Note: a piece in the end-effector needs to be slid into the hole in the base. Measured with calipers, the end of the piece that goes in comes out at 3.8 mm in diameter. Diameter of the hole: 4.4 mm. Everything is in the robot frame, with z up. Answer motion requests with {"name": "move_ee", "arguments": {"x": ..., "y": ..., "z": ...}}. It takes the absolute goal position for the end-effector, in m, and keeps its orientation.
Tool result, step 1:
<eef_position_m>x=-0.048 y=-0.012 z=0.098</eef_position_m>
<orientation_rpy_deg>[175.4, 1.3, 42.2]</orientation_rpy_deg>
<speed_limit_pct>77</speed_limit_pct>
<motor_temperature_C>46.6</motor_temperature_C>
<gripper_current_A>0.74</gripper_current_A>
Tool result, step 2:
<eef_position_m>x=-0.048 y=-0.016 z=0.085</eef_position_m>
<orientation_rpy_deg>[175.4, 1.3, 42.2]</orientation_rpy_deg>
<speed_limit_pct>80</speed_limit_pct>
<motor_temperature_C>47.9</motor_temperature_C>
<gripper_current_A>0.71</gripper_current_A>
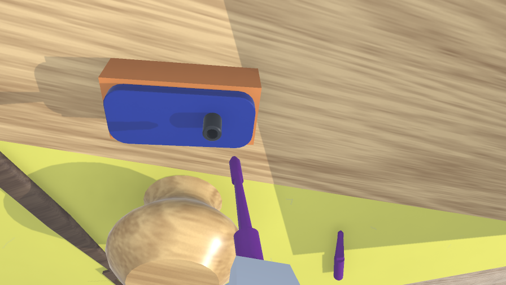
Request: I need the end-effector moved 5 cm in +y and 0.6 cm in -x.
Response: {"name": "move_ee", "arguments": {"x": -0.054, "y": 0.034, "z": 0.085}}
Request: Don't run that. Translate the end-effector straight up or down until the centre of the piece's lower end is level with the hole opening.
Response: {"name": "move_ee", "arguments": {"x": -0.048, "y": -0.016, "z": 0.074}}
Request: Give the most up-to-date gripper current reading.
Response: 0.71 A
